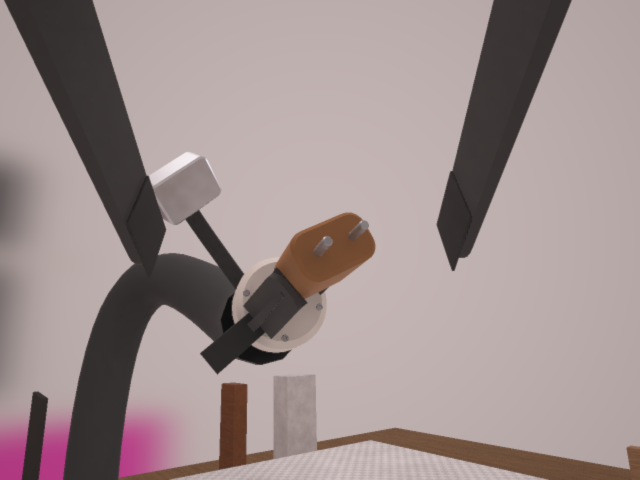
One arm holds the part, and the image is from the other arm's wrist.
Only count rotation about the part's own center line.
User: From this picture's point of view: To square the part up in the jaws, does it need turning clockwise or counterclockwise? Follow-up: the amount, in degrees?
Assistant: counterclockwise, 14°
